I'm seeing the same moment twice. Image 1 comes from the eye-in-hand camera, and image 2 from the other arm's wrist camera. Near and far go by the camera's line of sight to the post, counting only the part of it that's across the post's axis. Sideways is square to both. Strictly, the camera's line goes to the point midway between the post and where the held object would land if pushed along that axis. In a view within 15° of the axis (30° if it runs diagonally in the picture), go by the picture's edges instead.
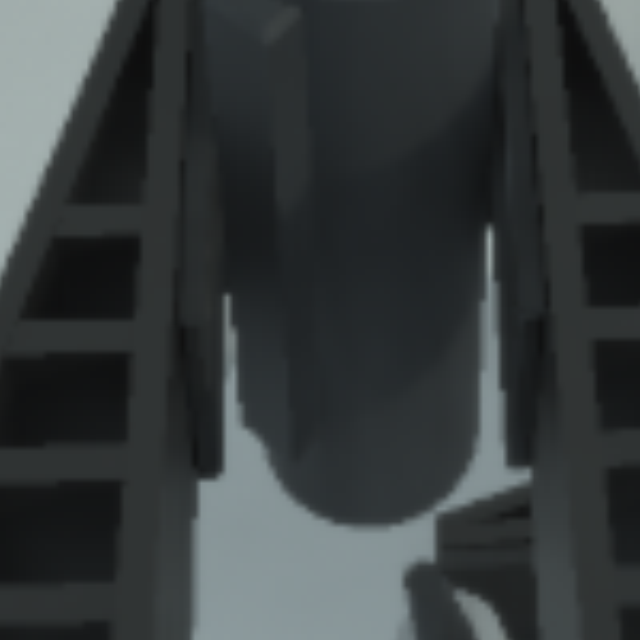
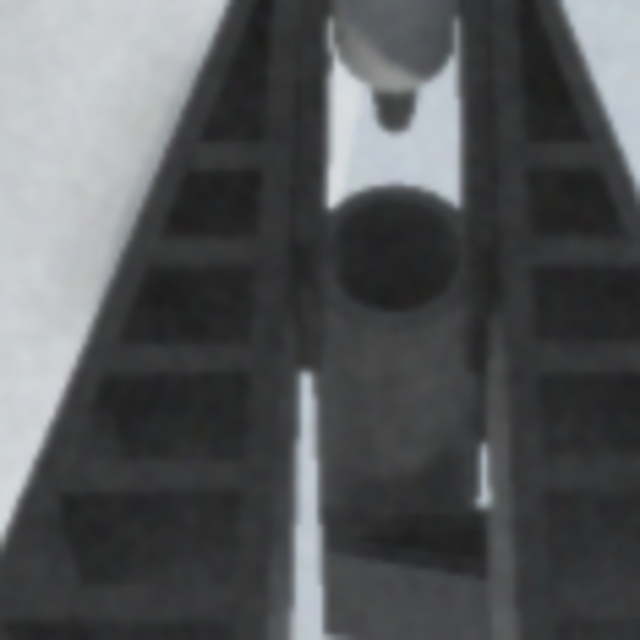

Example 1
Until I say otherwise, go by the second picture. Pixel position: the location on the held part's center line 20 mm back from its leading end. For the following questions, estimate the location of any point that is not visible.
(394, 392)
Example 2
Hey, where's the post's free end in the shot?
(394, 116)
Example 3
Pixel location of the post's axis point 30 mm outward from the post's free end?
(394, 291)
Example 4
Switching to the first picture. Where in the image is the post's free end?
(422, 579)
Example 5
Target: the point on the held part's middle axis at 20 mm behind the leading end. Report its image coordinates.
(367, 252)
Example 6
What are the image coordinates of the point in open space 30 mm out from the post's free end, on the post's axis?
(337, 360)
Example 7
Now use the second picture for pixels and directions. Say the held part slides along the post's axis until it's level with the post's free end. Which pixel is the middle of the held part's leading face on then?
(395, 122)
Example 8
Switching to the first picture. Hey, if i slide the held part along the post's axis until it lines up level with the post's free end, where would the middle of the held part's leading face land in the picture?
(429, 578)
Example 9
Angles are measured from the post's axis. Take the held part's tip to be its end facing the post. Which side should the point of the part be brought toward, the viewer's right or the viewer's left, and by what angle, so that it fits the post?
The viewer's right, 10°
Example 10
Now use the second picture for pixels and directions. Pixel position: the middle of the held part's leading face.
(394, 253)
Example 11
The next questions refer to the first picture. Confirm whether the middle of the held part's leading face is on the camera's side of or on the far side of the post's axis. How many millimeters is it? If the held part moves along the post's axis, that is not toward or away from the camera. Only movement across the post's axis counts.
0 mm
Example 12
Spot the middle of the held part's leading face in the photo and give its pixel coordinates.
(370, 426)
